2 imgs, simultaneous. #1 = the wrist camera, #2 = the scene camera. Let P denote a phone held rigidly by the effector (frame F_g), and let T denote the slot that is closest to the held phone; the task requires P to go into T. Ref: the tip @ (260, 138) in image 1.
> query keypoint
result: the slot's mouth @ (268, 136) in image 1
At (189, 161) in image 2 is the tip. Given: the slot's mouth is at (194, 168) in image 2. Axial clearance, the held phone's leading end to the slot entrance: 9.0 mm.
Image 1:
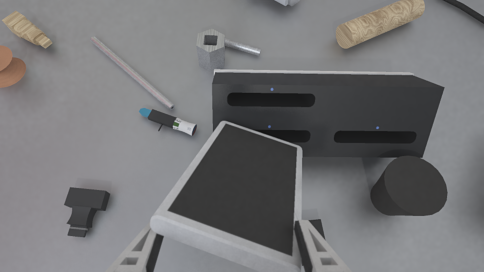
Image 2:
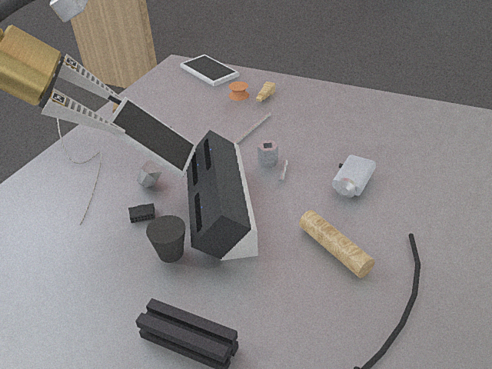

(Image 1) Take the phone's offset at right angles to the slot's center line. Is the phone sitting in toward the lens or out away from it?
in

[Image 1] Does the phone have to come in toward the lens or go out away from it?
out
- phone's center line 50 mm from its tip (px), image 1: (249, 170)

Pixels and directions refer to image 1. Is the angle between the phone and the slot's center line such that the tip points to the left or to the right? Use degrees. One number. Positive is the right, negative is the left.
+12.0

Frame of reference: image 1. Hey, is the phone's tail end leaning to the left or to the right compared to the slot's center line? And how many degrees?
left, 12.0°
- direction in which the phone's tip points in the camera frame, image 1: [0.20, -0.40, 0.89]

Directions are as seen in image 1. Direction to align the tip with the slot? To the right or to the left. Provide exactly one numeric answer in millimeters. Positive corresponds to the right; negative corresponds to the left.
+7.0

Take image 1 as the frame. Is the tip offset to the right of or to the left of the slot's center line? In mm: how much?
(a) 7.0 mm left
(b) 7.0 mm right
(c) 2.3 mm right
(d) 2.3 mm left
a

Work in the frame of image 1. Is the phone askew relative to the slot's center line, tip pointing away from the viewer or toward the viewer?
away

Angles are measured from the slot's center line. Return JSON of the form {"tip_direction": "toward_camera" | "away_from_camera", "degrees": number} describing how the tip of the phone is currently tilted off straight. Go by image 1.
{"tip_direction": "away_from_camera", "degrees": 3.5}

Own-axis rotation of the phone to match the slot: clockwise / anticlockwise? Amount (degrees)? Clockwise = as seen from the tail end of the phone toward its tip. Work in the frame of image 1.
anticlockwise, 14.5°
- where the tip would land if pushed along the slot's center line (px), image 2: (195, 164)
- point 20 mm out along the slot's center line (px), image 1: (271, 146)
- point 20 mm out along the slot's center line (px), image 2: (182, 162)
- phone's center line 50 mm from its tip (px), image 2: (158, 140)
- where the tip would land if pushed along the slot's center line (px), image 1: (259, 133)
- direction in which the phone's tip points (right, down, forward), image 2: [0.79, 0.54, 0.30]

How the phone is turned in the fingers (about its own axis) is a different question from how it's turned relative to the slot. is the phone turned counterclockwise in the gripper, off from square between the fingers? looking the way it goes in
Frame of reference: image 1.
no

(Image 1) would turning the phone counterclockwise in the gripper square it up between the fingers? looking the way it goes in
yes

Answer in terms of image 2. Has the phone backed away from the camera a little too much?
Yes

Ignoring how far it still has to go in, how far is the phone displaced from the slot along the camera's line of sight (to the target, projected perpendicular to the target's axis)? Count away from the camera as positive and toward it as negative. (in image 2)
+5.8 mm
